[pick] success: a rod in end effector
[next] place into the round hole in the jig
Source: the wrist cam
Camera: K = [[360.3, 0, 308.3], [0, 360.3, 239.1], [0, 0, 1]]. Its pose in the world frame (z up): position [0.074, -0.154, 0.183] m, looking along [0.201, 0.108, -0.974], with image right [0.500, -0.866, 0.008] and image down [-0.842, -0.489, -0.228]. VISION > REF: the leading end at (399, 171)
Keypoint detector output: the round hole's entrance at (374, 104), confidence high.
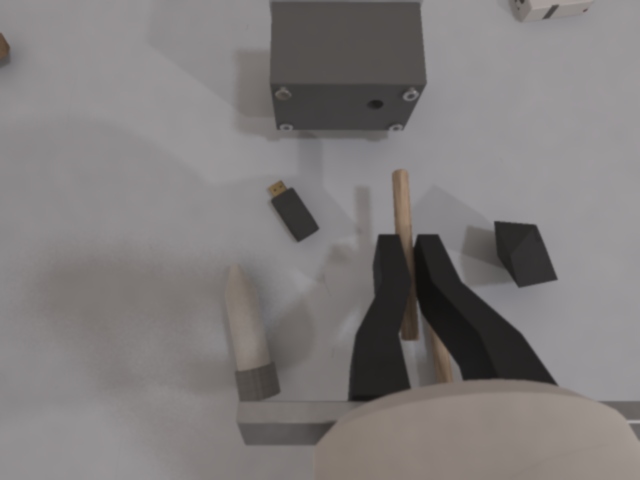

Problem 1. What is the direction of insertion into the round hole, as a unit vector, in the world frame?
[0.87, 0.50, 0.00]
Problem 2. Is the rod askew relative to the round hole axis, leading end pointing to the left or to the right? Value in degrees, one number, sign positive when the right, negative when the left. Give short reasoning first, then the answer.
Leading end at (399, 171)
50 mm back along its center line: (406, 279)
If it were straight, that would be at (406, 279)
The difference has a component of 0.0 px to the left
At about 2.39 px/mm, that's 0.0 / 2.39 = 0.0 mm
Its tail end leans asin(0.0 / 50) = 0° that way
Answer: 0
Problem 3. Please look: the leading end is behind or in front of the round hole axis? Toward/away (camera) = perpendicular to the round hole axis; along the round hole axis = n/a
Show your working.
Leading end at (399, 171), round hole at (374, 104)
Gap along the axis ≈ 30.3 mm
Pushed straight in, it lands at (396, 113)
Its miss has a component of 11.5 px away from the viewer
Scale that way ≈ 1.19 px/mm
Offset = 11.5 / 1.19 = 9.7 mm
Answer: Behind
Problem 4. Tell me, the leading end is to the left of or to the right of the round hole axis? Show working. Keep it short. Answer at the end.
Leading end at (399, 171), round hole at (374, 104)
Gap along the axis ≈ 30.3 mm
Pushed straight in, it lands at (396, 113)
Its miss has a component of 20.9 px to the right
Scale that way ≈ 2.17 px/mm
Offset = 20.9 / 2.17 = 9.6 mm
Answer: Right
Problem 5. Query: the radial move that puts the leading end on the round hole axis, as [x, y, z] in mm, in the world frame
[-5.8, 10.1, 7.0]
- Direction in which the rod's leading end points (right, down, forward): [0.00, -0.97, 0.23]
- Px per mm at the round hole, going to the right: 2.2
